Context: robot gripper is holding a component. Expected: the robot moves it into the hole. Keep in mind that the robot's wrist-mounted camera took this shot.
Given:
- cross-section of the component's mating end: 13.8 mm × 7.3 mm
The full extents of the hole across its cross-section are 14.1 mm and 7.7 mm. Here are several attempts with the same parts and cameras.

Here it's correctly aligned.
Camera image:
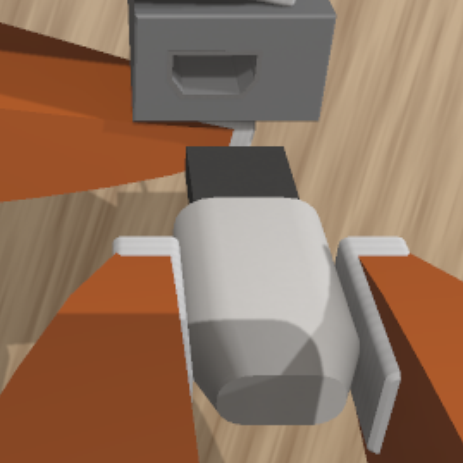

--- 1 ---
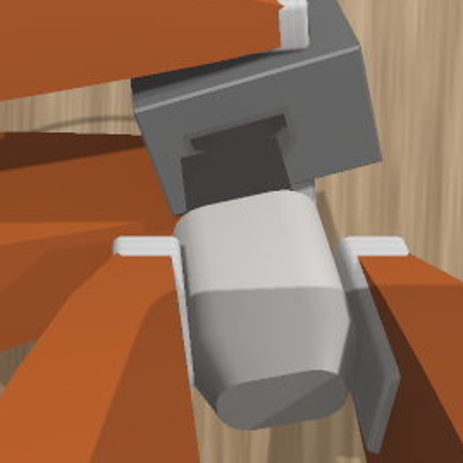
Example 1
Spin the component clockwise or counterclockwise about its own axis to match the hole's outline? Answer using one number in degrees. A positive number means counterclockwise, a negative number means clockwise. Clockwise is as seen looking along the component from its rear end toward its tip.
3
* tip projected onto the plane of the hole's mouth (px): (228, 148)

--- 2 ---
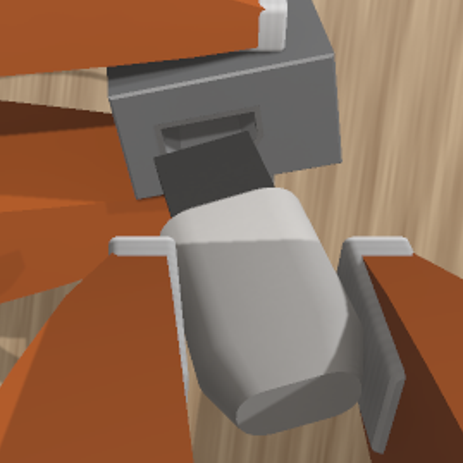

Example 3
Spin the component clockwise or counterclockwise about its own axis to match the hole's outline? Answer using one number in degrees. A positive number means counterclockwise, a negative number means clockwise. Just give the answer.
-1

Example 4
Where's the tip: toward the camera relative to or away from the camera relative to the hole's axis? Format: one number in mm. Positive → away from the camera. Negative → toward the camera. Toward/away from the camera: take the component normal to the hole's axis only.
-3
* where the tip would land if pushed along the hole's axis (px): (198, 128)

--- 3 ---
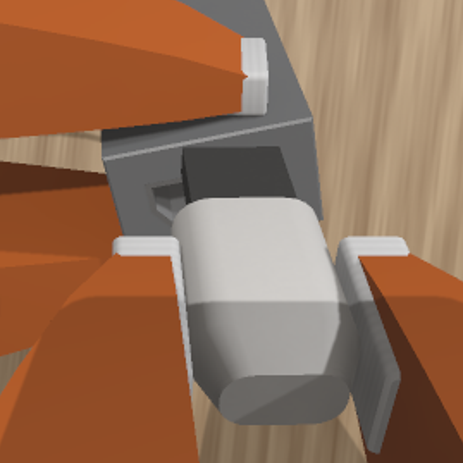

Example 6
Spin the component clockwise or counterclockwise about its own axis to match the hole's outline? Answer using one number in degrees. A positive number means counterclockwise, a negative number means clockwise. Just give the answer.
13

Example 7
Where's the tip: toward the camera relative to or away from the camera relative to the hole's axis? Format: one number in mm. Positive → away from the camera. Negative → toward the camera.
-12
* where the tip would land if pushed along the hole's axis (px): (220, 132)
